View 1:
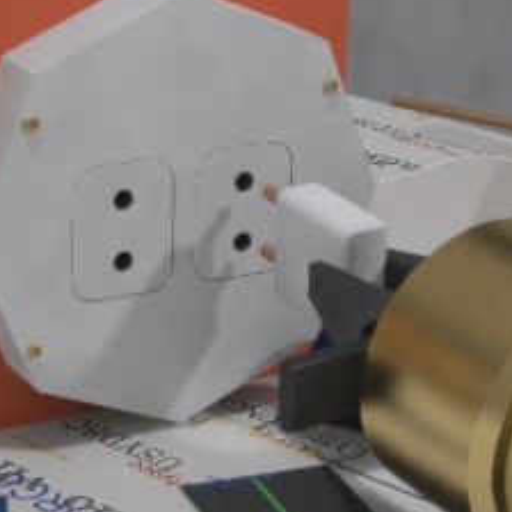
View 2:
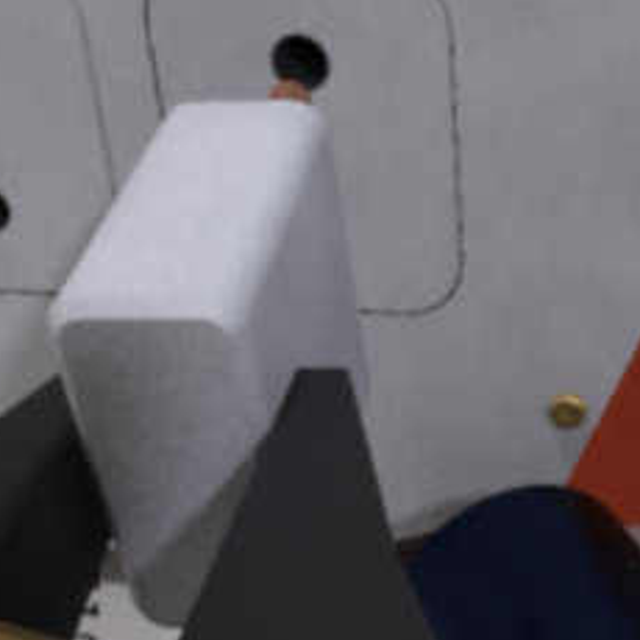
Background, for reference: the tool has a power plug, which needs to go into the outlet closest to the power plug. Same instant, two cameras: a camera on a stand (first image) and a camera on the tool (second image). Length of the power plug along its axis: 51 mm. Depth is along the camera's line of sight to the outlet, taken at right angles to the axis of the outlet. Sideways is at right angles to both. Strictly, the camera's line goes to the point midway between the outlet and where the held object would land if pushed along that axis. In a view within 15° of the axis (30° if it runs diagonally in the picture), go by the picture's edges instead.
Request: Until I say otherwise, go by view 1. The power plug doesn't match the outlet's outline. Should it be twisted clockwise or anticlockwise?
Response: clockwise
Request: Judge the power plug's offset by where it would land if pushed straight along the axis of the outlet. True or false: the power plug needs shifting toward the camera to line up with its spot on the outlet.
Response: True
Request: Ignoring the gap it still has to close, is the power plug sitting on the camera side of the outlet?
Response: No
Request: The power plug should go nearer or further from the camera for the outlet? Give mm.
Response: Nearer, 1.7 mm.
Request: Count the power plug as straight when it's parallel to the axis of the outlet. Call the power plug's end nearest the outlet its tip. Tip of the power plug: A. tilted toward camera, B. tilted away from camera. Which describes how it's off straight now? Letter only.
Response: A
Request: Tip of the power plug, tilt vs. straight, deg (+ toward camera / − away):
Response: 5°
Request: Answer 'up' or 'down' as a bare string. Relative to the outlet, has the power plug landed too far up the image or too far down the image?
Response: up
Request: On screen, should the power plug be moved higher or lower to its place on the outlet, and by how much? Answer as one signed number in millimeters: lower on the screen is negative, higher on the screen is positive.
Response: -1.3 mm
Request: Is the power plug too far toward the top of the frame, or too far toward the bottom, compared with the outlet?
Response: Too far toward the top
